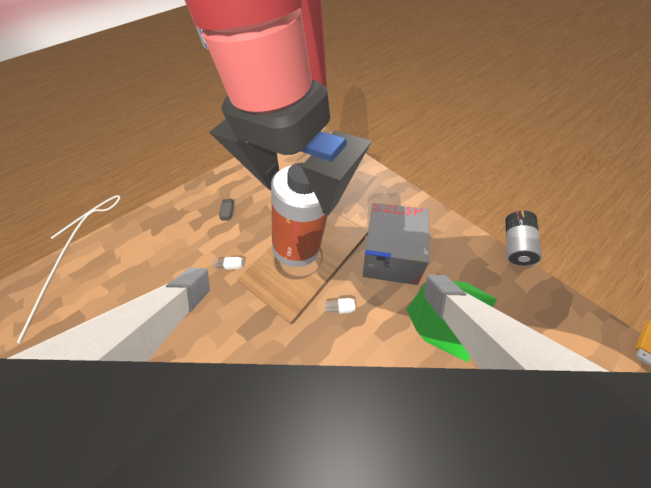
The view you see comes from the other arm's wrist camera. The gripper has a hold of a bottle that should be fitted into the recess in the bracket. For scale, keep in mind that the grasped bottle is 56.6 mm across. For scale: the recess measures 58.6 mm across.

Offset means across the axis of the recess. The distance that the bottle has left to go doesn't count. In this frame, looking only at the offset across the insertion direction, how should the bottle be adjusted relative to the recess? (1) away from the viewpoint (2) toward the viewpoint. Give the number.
2
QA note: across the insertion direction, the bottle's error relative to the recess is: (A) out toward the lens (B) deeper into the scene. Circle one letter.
B
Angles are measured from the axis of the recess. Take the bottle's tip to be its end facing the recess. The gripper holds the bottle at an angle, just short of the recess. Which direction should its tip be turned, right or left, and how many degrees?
Right, 13 degrees
